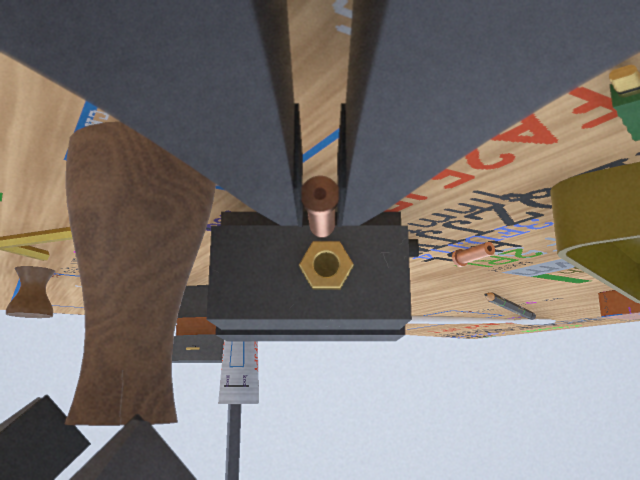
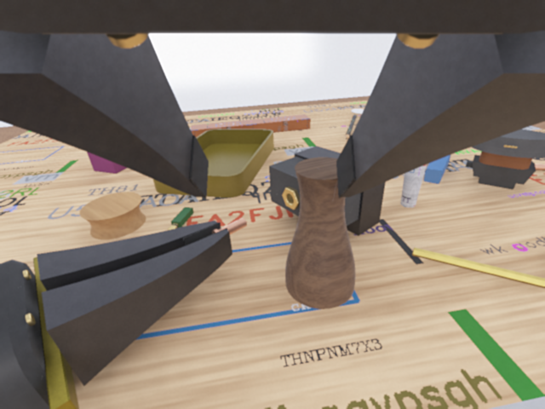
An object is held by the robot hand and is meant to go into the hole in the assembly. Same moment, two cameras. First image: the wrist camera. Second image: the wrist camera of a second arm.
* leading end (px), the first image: (322, 225)
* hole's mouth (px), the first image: (326, 264)
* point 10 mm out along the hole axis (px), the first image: (326, 257)
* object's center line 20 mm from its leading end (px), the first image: (320, 197)
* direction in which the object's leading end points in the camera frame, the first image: [0.03, 0.29, 0.96]
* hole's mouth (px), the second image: (289, 199)
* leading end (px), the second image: (244, 222)
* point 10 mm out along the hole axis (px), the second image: (279, 203)
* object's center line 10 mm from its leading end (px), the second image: (231, 228)
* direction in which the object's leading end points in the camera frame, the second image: [0.76, -0.38, 0.53]
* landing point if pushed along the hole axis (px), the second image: (291, 200)
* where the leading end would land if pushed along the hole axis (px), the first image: (321, 261)

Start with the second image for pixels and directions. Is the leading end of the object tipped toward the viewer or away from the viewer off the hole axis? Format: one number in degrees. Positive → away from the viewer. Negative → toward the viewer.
0

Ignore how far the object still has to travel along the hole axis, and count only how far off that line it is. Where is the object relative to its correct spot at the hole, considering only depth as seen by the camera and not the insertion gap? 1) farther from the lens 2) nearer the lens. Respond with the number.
2

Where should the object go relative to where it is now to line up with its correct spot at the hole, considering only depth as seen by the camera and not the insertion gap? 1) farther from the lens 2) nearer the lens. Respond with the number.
1
